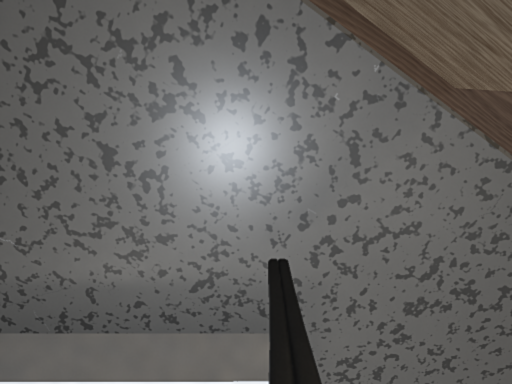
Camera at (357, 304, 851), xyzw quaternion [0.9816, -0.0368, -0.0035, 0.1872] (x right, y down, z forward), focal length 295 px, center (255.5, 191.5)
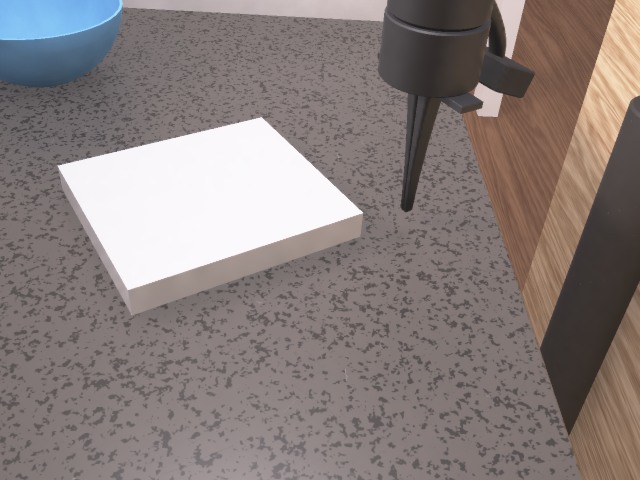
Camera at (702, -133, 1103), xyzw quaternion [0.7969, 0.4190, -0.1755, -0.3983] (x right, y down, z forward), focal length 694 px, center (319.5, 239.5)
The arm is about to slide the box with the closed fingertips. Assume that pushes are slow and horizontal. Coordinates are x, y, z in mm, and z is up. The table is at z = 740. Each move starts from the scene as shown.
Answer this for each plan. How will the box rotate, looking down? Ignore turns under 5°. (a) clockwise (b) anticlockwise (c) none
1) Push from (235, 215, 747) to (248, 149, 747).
c
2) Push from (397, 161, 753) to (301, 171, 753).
b
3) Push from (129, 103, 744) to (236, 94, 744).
c
